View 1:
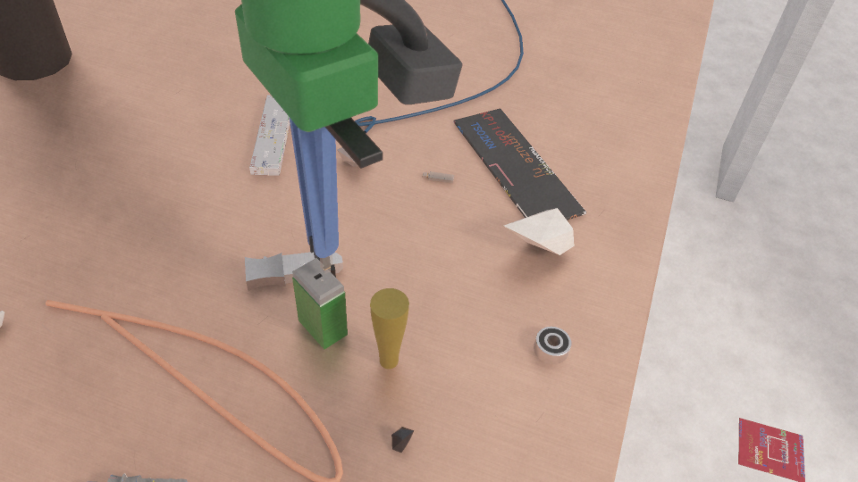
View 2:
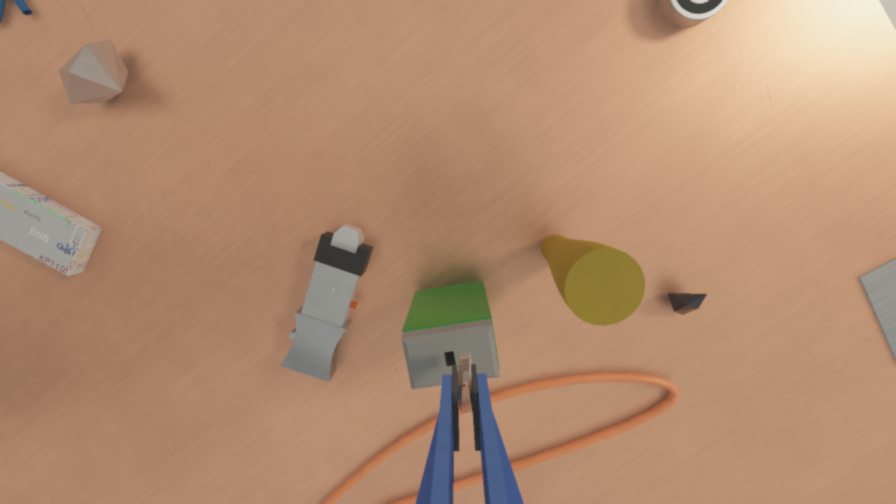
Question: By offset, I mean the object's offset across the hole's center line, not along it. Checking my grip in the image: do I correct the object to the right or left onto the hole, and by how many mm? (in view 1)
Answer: Left, 6.2 mm
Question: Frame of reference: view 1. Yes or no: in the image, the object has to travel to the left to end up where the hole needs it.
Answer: Yes
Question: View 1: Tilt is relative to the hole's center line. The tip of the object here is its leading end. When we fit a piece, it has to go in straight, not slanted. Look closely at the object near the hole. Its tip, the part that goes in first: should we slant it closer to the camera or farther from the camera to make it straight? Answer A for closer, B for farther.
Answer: B
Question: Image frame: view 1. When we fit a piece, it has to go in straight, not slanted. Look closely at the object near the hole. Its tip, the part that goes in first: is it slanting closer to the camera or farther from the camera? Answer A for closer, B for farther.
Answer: A
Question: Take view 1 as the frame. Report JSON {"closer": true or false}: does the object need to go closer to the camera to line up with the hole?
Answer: {"closer": false}
